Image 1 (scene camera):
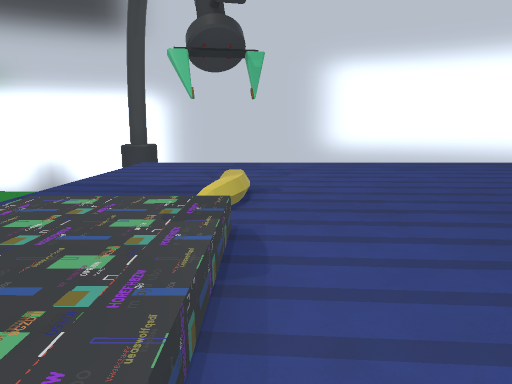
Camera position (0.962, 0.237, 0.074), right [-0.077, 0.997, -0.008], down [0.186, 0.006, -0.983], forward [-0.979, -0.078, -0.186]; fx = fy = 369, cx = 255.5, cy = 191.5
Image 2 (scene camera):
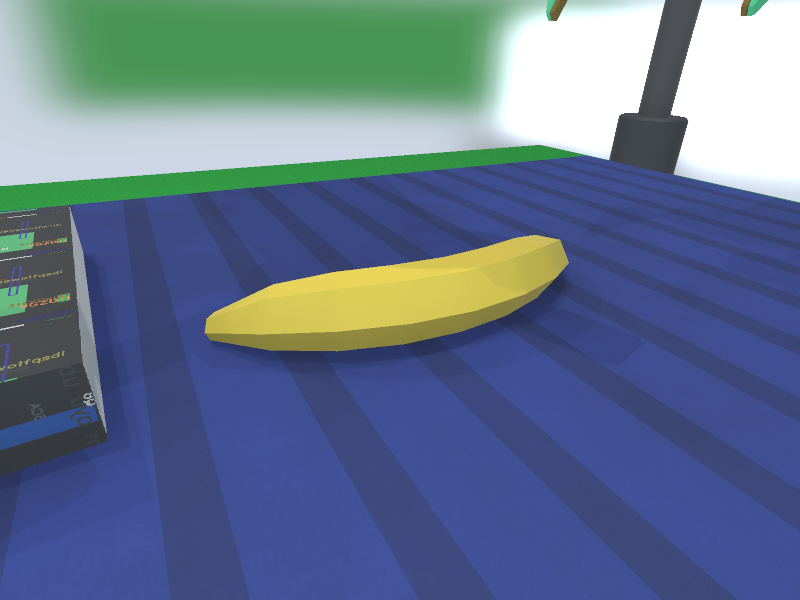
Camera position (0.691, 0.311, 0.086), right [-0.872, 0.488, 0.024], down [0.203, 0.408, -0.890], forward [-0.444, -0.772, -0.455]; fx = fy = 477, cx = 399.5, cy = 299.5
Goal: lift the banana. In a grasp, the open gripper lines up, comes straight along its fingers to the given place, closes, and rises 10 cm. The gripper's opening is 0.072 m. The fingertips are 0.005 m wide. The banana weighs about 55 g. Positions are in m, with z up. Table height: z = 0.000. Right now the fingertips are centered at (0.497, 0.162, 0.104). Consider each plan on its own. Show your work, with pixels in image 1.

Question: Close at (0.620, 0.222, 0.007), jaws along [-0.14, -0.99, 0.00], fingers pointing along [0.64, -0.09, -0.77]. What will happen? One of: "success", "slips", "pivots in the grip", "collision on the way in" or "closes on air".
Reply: Open fingertips: (231, 192) and (306, 194)
Their height above the table: 0.007 m
Way in: a finger hits the banana at (233, 173).
Answer: collision on the way in

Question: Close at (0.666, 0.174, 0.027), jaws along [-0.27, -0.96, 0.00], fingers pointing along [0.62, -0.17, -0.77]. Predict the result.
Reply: Open fingertips: (169, 178) and (248, 182)
Their height above the table: 0.027 m
Way in: clear.
Between the pads: nothing. They close 0.009 m to the side of it.
Answer: The fingers miss it, and close on air.
